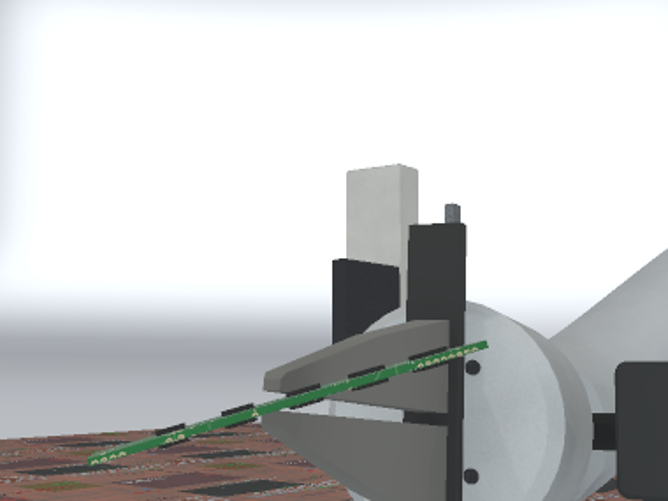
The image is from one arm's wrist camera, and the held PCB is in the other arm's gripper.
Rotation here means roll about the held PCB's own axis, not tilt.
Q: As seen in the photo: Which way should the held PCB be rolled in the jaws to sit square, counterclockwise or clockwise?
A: clockwise

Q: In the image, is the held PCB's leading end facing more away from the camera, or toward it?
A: toward

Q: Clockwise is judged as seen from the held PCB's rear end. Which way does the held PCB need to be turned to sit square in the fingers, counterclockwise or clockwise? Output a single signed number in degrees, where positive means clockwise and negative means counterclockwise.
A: -19
